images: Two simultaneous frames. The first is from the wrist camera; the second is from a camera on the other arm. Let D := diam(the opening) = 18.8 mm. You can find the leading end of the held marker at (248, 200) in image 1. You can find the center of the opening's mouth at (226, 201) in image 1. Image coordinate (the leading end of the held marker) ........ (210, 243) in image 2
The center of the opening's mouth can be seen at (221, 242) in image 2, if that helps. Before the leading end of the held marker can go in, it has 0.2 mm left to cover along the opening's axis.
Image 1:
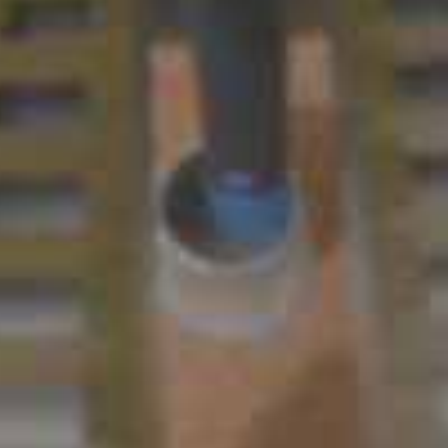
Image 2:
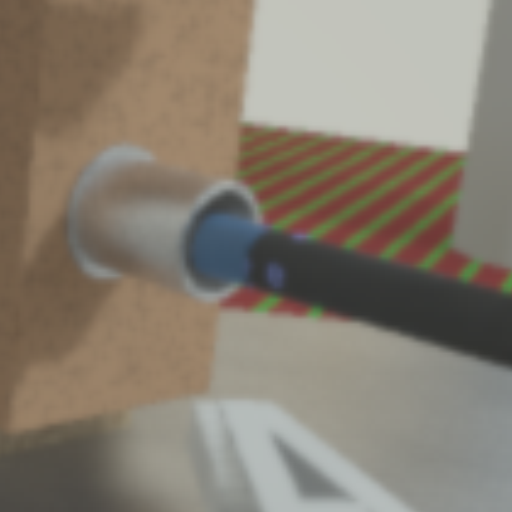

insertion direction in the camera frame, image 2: [-0.65, -0.26, 0.71]
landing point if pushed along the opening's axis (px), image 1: (248, 200)
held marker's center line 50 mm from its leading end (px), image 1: (238, 31)
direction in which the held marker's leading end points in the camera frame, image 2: [-0.65, -0.26, 0.71]
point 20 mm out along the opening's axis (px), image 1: (221, 143)
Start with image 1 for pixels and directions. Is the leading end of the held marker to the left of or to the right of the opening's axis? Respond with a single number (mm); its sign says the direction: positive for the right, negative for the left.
3.1
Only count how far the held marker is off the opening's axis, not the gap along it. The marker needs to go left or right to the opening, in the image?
Left
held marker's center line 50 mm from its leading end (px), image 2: (448, 312)
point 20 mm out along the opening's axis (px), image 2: (309, 267)
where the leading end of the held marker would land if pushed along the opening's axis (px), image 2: (209, 242)
